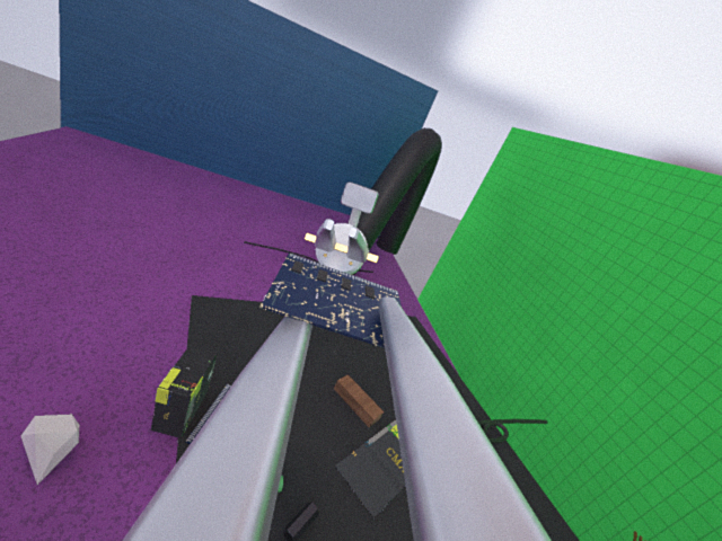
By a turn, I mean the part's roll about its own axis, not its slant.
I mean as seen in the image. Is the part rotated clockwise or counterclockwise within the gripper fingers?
Clockwise
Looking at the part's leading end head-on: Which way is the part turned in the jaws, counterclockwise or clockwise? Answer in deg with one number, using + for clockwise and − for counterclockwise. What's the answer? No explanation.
-19
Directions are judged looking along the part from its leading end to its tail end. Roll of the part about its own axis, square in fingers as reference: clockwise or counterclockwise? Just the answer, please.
Counterclockwise
